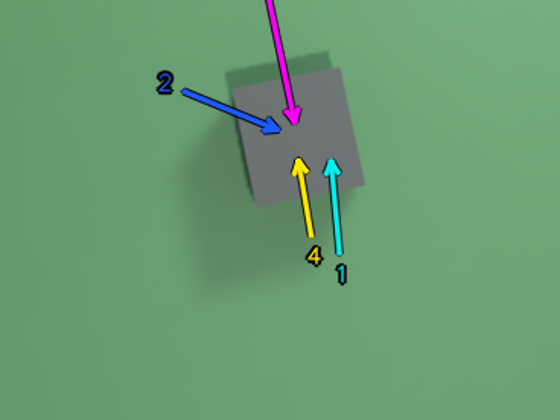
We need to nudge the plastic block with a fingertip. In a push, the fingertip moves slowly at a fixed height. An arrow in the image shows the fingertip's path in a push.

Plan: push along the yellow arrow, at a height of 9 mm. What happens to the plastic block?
It slides along with almost no turn.
